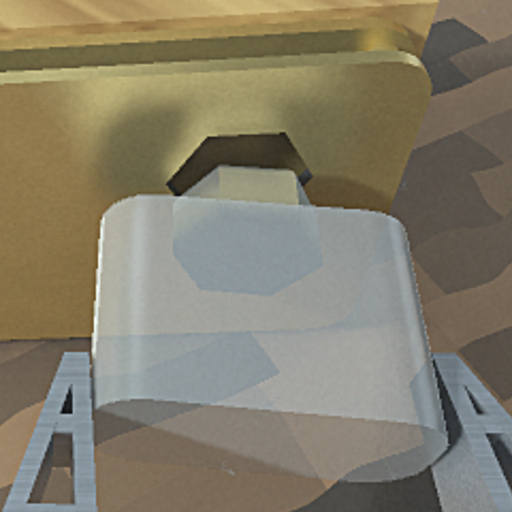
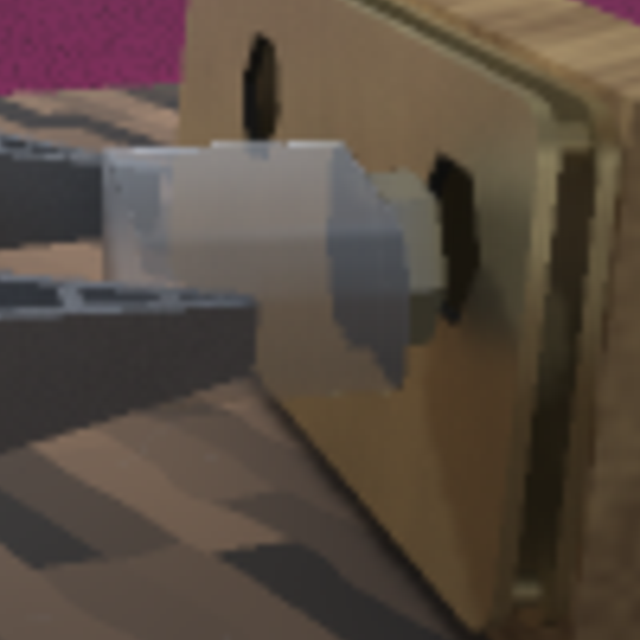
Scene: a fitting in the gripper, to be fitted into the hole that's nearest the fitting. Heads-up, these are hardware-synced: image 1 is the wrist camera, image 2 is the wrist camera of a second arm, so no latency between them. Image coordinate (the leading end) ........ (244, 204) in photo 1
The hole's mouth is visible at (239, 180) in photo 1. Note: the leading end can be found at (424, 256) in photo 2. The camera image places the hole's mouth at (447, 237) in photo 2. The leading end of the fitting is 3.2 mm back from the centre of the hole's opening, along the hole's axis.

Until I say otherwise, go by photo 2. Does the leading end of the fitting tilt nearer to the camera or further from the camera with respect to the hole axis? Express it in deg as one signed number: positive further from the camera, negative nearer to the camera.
-7

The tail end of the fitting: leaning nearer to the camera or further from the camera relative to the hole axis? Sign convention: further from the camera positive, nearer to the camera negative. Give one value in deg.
7

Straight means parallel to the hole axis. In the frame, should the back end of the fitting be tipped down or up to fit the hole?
up

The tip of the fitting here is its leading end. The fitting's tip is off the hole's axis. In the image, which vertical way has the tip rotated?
Up

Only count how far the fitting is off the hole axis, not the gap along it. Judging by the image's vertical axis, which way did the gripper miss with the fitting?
Down

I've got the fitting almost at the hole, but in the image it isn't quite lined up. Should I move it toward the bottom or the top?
top
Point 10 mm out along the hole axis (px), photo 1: (248, 225)
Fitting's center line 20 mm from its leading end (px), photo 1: (250, 308)
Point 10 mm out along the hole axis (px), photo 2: (377, 237)
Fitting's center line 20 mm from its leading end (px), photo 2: (279, 264)
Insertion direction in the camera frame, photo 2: [0.95, 0.05, 0.30]
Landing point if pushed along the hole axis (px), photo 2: (446, 256)
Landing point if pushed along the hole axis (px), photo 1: (240, 190)

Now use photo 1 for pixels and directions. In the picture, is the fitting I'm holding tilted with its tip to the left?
No

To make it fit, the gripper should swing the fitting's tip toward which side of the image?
Left

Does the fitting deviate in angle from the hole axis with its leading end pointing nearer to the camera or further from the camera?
Nearer

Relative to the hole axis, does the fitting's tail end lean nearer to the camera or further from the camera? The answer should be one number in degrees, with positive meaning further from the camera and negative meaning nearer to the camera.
3
